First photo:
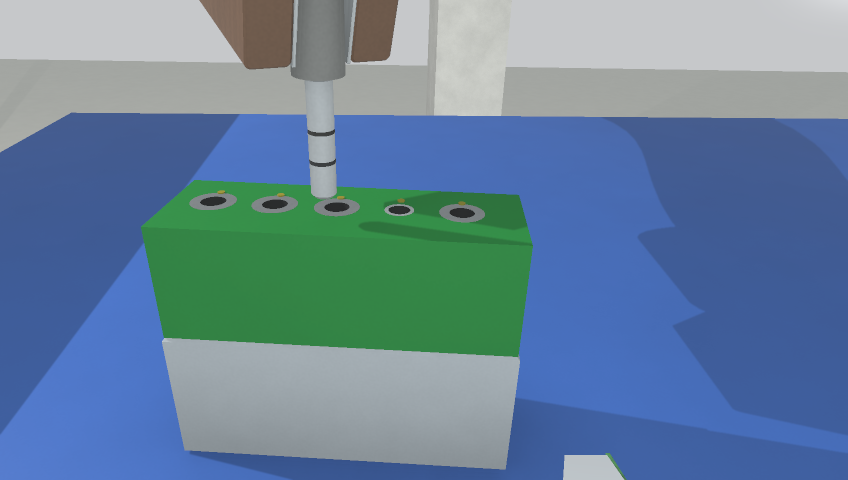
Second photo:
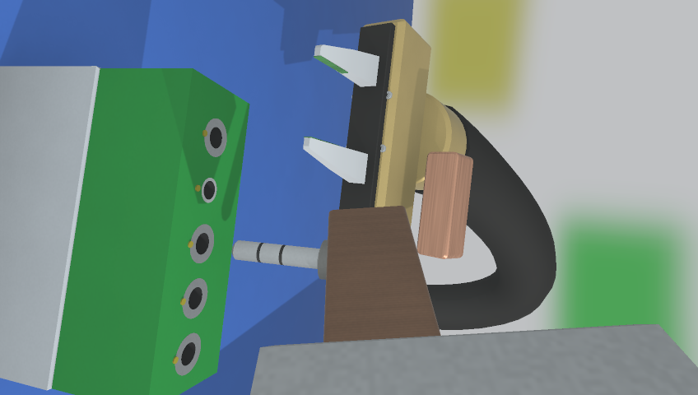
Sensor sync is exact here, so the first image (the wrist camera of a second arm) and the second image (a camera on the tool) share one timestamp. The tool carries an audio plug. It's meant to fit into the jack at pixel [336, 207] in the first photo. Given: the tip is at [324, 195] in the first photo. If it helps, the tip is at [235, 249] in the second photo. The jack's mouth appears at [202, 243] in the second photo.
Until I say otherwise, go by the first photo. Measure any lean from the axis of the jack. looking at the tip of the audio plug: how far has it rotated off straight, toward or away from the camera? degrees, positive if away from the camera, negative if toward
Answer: +3.1°

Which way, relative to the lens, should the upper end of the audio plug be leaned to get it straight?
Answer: Away from the lens

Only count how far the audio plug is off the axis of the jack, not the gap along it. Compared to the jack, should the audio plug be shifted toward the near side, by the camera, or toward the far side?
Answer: Toward the far side, 8.2 mm.

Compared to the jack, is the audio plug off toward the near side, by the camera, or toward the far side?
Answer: Toward the near side, 8.2 mm.

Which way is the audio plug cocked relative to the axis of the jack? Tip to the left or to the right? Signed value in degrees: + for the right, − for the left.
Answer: -0.1

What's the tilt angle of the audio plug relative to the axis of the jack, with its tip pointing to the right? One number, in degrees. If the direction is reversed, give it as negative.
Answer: -0.1

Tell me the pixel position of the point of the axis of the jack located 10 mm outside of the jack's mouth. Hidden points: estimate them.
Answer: [335, 171]

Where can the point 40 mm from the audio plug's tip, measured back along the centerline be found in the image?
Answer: [316, 27]

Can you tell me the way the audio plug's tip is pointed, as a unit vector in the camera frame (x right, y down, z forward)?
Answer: [-0.04, 0.86, 0.50]

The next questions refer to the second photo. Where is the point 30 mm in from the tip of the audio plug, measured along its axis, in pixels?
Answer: [323, 259]

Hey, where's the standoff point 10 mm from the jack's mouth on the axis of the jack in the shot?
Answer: [230, 247]

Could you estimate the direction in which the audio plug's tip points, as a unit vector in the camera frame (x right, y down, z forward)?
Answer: [-0.98, -0.07, 0.21]

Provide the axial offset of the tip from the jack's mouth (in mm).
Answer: 6.6 mm

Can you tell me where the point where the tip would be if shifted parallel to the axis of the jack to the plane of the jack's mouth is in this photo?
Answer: [217, 247]

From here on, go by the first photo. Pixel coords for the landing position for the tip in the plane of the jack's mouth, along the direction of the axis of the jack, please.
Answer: [325, 219]
